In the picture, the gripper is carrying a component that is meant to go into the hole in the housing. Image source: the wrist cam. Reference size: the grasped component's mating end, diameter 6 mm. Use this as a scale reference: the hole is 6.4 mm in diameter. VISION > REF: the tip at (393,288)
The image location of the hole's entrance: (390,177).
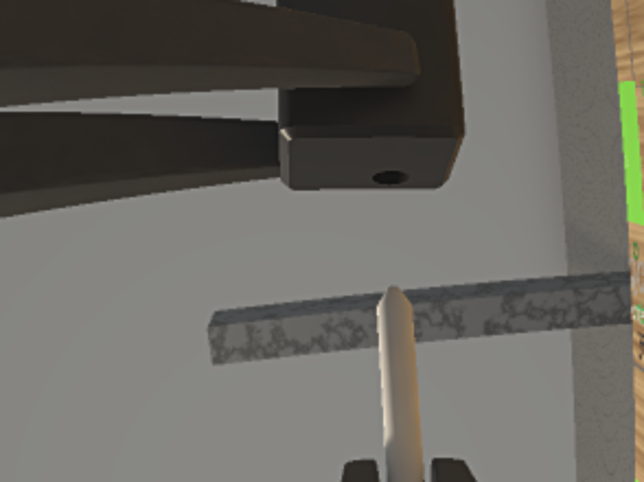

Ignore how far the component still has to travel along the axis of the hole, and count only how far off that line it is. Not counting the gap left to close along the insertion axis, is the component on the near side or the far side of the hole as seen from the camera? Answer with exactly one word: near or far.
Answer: far
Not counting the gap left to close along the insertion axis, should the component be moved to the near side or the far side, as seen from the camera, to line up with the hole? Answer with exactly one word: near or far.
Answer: near
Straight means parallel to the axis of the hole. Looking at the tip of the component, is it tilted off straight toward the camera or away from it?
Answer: Away
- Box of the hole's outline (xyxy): [372, 170, 409, 184]
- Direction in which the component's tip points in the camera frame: [-0.03, -0.97, 0.25]
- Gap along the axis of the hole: 0.019 m
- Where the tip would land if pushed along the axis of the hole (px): (388,187)
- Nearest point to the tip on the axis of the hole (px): (395,281)
